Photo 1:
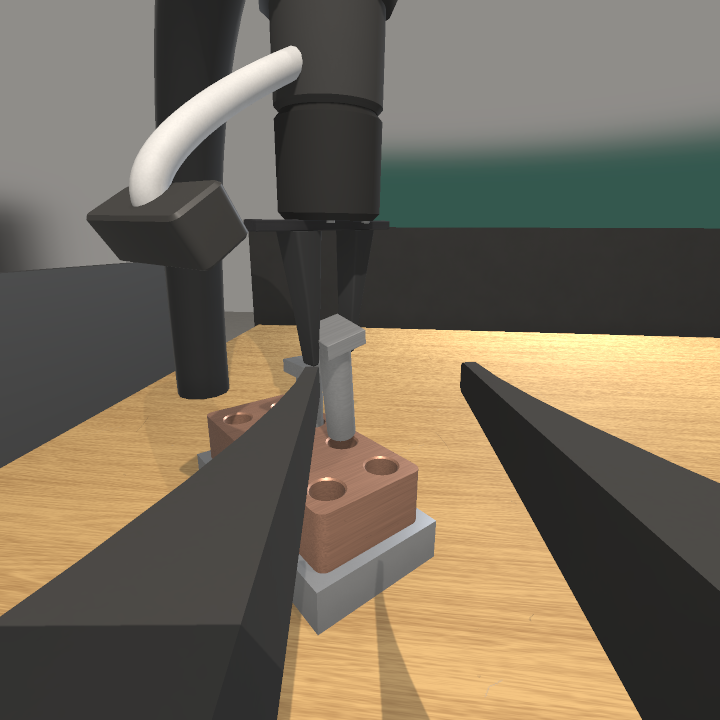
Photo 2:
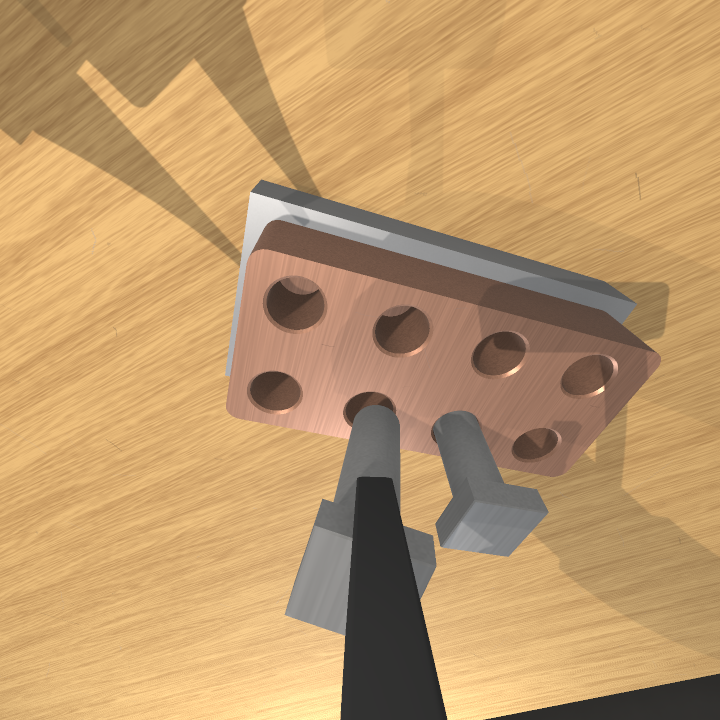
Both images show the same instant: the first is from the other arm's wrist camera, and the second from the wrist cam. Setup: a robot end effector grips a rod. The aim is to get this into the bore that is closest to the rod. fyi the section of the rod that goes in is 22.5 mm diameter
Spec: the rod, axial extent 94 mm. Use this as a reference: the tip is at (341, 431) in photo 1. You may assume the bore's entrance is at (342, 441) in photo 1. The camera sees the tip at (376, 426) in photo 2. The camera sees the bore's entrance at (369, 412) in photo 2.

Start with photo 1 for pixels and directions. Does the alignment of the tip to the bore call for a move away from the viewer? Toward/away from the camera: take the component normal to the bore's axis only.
no
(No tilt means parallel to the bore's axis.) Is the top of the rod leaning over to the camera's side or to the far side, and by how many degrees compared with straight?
To the camera's side, 18 degrees.
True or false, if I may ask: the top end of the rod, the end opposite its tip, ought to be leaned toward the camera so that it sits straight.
False
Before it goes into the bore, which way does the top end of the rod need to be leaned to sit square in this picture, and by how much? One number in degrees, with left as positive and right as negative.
-3°
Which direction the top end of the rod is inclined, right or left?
It is inclined to the left.
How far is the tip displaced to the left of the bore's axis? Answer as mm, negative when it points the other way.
0
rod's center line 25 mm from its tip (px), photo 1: (339, 407)
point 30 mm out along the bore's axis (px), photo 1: (341, 406)
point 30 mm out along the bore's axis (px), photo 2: (374, 458)
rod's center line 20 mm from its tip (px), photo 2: (373, 447)
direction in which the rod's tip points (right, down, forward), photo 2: [0.12, -0.30, 0.95]
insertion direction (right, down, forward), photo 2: [-0.03, -0.56, 0.83]
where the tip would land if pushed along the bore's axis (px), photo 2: (375, 416)
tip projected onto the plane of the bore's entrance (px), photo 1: (341, 439)
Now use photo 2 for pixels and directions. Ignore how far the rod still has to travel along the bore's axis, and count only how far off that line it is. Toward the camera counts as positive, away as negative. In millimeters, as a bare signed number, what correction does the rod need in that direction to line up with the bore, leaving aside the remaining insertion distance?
3
